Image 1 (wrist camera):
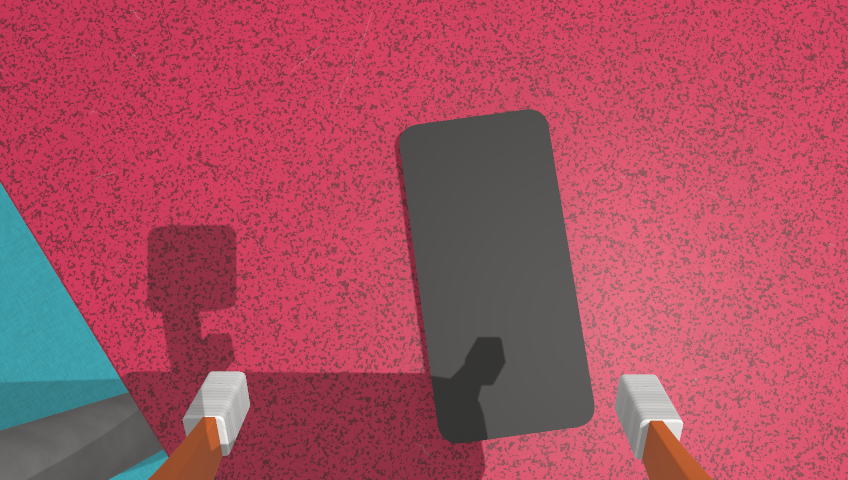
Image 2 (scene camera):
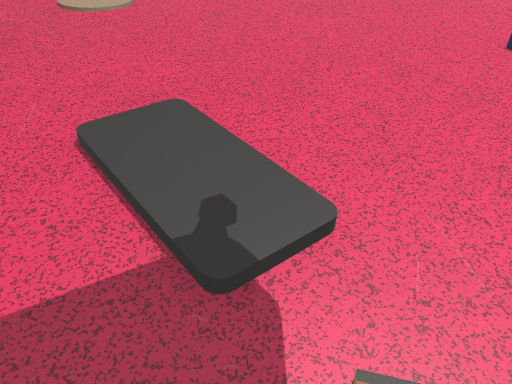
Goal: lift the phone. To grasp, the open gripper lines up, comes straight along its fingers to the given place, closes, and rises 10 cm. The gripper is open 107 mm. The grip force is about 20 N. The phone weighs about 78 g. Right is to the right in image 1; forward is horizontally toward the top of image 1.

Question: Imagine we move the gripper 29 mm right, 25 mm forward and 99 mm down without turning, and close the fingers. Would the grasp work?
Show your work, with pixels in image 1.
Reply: Open fingertips: (379, 303) and (610, 304)
Their height above the table: 10 mm
Way in: clear.
The fingers overlap it by 2 mm from their tips.
Width at the pads: 72 mm
Once gripped, the pads press on it about 10° from head-on.
Weight: about 78 g
Center of mass: (493, 271)
The pads can hold that.
Answer: Yes.

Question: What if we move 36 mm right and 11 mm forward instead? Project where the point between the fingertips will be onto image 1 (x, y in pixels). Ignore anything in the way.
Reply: (556, 353)

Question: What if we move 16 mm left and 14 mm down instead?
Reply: (379, 383)

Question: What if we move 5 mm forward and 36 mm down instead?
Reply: (431, 361)

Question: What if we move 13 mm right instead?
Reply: (477, 391)

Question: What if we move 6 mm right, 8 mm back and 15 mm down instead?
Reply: (451, 410)

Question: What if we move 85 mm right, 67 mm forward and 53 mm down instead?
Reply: (646, 196)

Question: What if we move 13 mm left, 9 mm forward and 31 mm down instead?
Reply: (394, 351)
